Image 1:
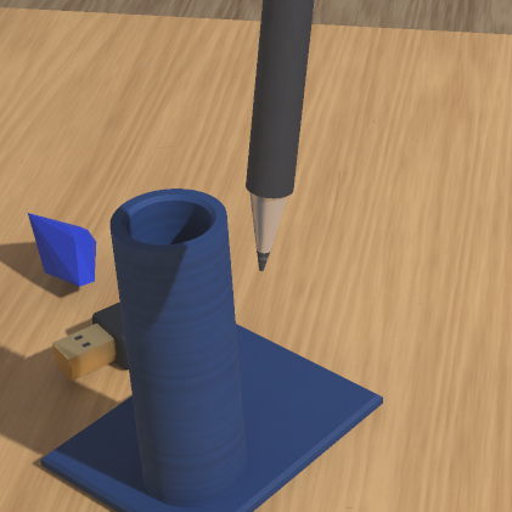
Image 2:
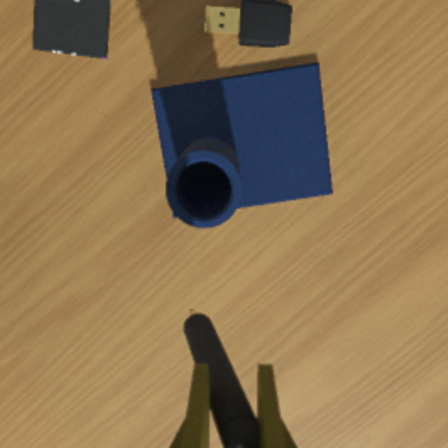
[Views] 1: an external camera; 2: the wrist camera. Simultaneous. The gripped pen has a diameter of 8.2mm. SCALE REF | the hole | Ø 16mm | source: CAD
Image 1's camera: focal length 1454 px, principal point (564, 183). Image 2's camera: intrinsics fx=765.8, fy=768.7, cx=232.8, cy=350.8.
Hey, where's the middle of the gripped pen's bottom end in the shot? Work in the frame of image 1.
(261, 270)
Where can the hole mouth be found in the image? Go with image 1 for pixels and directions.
(168, 218)
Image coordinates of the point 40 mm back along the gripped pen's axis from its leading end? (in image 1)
(282, 61)
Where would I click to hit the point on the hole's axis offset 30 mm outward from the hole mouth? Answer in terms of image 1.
(154, 82)
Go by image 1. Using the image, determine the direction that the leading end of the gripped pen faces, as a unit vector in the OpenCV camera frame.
[-0.18, 0.89, 0.43]
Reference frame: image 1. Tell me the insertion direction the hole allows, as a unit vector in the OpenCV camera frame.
[-0.06, 0.85, 0.53]
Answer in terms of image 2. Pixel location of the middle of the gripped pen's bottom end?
(191, 310)
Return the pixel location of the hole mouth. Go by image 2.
(203, 190)
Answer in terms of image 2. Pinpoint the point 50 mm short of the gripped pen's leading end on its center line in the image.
(215, 371)
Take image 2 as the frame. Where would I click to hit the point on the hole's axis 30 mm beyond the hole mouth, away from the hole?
(199, 204)
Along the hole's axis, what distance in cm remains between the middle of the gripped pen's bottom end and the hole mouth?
0.70 cm
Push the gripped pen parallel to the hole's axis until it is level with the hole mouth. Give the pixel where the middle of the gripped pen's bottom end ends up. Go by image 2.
(192, 303)
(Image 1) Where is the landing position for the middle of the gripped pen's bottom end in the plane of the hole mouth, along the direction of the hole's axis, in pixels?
(263, 301)
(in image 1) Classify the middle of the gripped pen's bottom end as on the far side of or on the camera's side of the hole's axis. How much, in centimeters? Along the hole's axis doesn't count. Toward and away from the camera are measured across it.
Camera's side, 2.99 cm
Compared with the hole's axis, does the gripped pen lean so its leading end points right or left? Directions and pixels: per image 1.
Left
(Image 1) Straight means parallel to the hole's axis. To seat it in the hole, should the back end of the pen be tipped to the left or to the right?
left
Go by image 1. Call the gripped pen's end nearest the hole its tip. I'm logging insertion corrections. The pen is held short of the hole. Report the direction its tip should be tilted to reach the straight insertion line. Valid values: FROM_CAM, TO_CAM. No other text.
FROM_CAM
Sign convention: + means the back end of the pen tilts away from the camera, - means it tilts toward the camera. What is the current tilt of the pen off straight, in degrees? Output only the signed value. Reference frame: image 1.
+4
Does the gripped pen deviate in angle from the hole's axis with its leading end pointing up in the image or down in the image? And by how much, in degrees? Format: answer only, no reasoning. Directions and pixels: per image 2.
Up, 1°
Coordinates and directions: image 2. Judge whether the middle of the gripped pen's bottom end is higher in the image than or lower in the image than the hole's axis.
Lower
